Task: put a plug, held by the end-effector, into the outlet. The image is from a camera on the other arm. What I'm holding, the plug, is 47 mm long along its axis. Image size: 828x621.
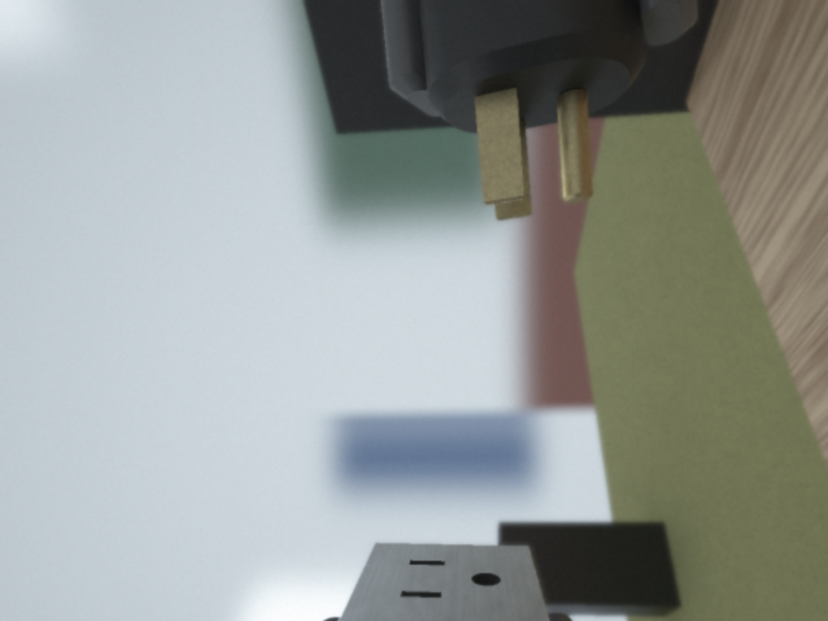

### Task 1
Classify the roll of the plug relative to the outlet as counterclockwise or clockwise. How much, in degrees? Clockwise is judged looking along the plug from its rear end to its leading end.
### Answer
Clockwise, 11°

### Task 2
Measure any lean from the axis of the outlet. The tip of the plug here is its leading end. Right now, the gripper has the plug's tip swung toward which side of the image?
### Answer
Right

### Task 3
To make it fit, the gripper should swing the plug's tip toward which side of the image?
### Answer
Left

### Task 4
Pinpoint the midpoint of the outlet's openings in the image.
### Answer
[453, 578]

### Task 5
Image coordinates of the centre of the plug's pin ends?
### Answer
[540, 205]

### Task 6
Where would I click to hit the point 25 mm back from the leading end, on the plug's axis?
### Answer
[529, 42]

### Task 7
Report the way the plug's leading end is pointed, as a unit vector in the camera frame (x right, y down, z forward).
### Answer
[0.10, 0.99, 0.12]

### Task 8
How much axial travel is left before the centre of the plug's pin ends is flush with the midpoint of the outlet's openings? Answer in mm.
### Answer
63.9 mm

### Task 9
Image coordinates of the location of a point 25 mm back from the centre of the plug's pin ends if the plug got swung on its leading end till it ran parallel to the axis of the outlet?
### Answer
[543, 41]

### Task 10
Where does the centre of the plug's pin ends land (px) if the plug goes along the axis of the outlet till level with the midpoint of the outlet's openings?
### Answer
[534, 578]
